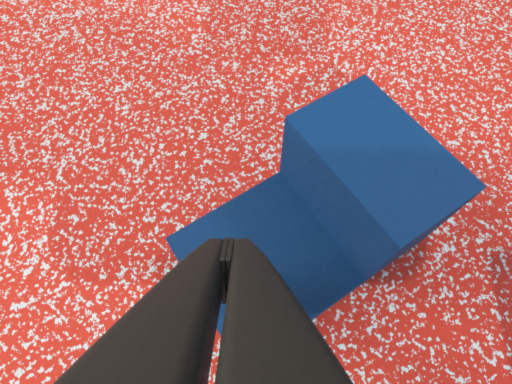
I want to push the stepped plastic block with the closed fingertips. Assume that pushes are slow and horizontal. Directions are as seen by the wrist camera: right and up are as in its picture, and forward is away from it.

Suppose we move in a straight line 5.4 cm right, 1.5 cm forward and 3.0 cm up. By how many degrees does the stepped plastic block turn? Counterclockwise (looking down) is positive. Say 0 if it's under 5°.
0

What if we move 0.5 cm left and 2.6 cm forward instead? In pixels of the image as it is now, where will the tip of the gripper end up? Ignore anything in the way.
(221, 246)

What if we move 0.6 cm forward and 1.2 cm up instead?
(230, 222)
